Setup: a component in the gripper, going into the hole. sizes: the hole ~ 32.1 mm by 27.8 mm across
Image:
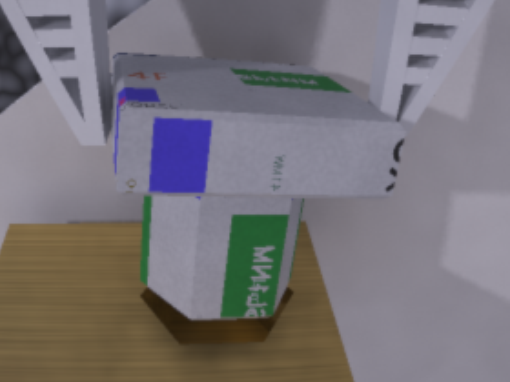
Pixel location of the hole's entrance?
(217, 294)
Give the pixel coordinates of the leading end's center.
(216, 284)
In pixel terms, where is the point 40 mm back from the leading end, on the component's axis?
(239, 91)
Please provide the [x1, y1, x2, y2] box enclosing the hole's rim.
[144, 252, 290, 344]
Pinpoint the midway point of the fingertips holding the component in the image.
(239, 133)
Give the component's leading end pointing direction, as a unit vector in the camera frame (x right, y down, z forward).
[-0.14, 0.92, 0.36]
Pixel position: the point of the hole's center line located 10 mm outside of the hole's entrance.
(218, 256)
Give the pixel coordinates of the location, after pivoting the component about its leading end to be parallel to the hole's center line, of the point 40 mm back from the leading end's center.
(222, 103)
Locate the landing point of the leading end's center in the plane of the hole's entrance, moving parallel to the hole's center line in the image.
(216, 294)
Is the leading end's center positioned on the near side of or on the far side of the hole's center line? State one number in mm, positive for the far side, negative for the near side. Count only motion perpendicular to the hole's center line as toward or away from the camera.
0.0
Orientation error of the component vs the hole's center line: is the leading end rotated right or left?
left
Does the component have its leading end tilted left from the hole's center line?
yes
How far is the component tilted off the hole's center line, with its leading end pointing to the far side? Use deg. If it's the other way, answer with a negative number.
-10
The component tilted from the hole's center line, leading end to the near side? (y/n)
yes
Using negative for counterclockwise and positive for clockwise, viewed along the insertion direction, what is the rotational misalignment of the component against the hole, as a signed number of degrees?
-7°
